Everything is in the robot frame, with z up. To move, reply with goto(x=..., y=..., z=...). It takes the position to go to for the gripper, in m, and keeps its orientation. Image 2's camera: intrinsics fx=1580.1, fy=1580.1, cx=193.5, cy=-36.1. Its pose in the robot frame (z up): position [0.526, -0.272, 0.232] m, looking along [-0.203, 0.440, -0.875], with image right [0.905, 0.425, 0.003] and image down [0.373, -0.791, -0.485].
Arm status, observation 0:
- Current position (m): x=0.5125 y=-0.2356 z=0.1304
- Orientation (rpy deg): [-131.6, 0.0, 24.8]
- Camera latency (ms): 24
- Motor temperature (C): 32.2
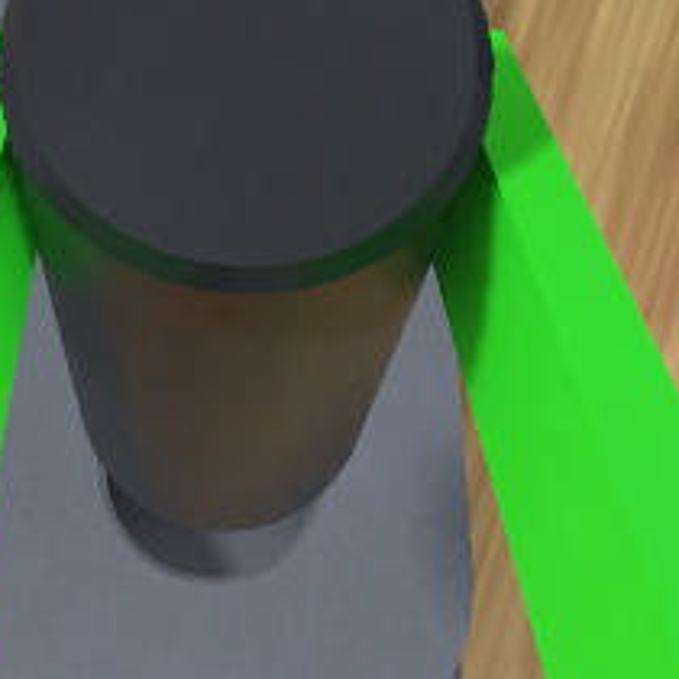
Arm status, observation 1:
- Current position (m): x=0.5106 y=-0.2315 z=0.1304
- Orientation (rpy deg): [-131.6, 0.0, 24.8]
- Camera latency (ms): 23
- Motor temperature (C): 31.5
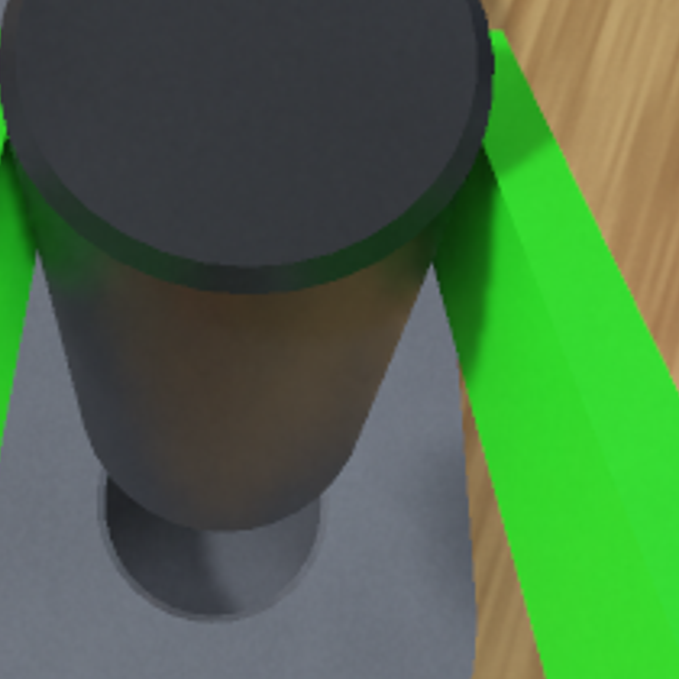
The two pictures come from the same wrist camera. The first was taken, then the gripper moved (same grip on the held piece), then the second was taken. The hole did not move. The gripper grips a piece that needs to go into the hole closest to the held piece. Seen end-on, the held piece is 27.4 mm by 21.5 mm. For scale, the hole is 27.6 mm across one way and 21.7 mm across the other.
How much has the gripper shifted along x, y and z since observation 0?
x=-0.0019 y=0.0041 z=0.0000
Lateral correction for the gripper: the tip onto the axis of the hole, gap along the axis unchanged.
goto(x=0.5105, y=-0.2315, z=0.1304)
